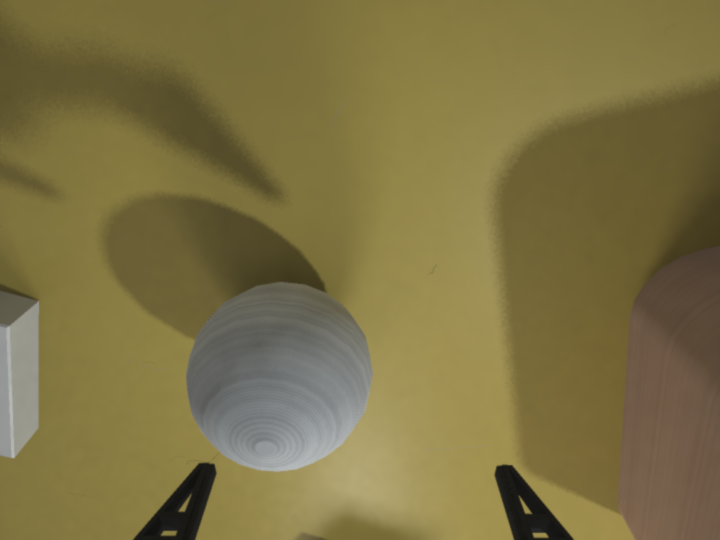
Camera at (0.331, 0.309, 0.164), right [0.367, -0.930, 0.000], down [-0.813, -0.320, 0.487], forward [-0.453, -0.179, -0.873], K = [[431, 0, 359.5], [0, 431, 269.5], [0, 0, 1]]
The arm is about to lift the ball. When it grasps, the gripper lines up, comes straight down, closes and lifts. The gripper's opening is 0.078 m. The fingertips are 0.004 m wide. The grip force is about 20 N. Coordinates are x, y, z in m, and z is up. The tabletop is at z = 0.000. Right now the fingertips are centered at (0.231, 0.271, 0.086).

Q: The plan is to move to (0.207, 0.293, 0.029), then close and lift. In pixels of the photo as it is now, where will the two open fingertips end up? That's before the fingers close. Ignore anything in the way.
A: (190, 367) and (380, 368)

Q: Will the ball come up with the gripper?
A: Yes.

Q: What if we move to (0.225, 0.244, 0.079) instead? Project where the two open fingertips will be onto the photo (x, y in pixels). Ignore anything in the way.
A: (305, 478) and (556, 479)

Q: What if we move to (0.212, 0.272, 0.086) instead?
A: (199, 503) and (461, 505)

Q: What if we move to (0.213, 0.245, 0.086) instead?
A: (289, 521) and (541, 523)

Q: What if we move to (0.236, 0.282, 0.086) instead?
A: (182, 446) and (471, 448)
